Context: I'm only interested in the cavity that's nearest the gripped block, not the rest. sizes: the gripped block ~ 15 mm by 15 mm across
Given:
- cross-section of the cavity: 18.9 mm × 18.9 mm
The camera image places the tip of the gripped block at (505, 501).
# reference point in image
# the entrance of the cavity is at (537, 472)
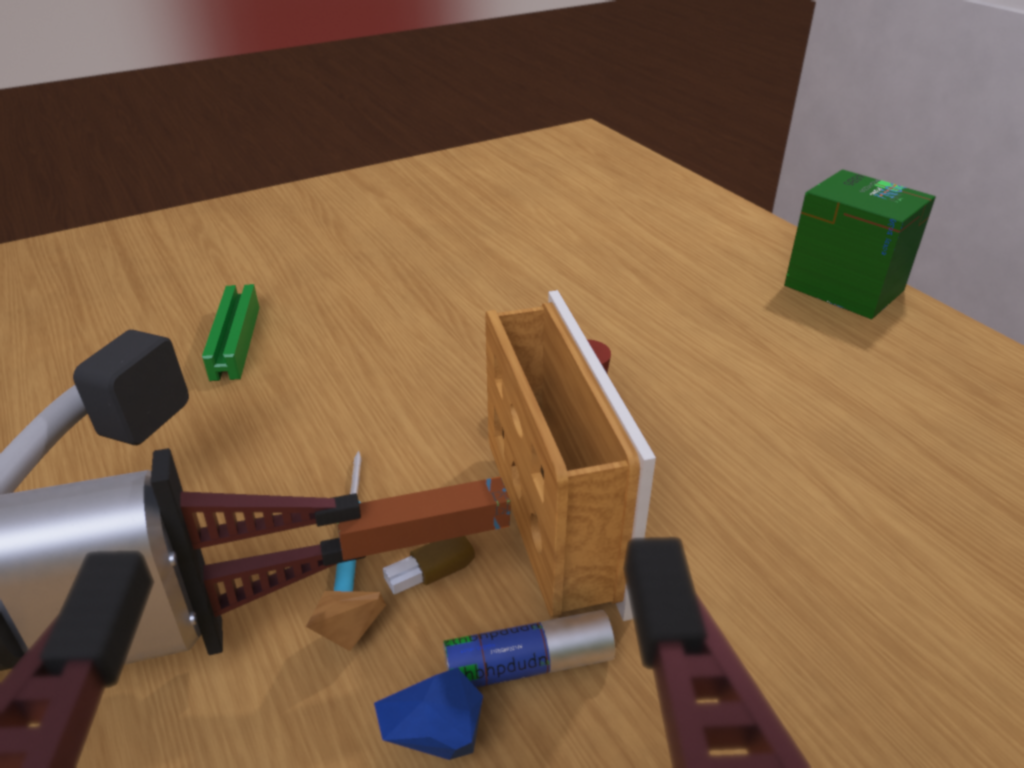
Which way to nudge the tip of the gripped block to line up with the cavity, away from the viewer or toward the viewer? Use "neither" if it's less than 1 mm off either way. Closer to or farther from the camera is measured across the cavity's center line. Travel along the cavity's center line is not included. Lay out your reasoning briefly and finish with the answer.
Leading end at (505, 501), cavity at (537, 472)
Gap along the axis ≈ 14.5 mm
Pushed straight in, it lands at (538, 495)
Its miss has a component of 2.9 px away from the viewer
Scale that way ≈ 0.49 px/mm
Offset = 2.9 / 0.49 = 5.9 mm
Answer: Toward
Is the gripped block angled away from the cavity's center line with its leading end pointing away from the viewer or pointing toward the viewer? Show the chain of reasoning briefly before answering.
If it were straight, the gripped block would be seen about 81° from end-on
It's seen about 78° from end-on
Its tail end leans 81 - 78 = 3° toward the viewer, so its leading end points away from the viewer
Answer: Away
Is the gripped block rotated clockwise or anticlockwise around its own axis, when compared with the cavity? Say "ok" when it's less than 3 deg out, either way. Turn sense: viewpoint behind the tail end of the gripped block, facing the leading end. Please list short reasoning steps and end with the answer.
Across its leading end, its midline runs from (500, 489) to (510, 513)
Matched to the cavity, that would run from (500, 489) to (510, 513)
So it's rolled about 0°
Answer: ok
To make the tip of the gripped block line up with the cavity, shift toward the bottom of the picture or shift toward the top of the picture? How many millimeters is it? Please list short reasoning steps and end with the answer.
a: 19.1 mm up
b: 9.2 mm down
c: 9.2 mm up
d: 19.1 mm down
Leading end at (505, 501), cavity at (537, 472)
Gap along the axis ≈ 14.5 mm
Pushed straight in, it lands at (538, 495)
Its miss has a component of 22.2 px toward the bottom of the picture
Scale that way ≈ 2.4 px/mm
Offset = 22.2 / 2.4 = 9.2 mm
Answer: c
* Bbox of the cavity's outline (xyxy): [531, 441, 544, 504]
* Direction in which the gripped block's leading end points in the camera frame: [0.96, -0.15, 0.24]
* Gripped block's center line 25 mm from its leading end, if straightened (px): (446, 512)
